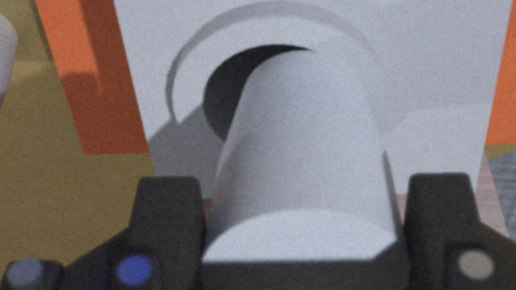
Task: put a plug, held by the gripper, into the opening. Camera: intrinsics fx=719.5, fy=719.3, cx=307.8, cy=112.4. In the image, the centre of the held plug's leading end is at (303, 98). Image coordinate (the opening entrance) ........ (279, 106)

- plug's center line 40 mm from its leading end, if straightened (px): (305, 253)

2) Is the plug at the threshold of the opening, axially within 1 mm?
yes
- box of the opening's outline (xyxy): [202, 44, 355, 160]
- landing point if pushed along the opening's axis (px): (303, 98)
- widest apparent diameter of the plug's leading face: 119 px
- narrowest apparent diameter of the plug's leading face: 91 px
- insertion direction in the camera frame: [-0.01, -0.66, 0.75]

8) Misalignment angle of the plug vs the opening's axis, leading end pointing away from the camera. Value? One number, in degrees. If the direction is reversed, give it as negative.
0

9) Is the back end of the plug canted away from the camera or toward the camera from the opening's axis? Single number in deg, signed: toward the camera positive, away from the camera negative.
0

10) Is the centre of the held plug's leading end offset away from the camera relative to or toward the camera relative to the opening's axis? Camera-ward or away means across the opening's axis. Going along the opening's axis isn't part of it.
toward

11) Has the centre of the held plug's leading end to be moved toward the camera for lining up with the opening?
no
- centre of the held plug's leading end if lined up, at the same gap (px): (279, 106)
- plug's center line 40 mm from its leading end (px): (305, 253)
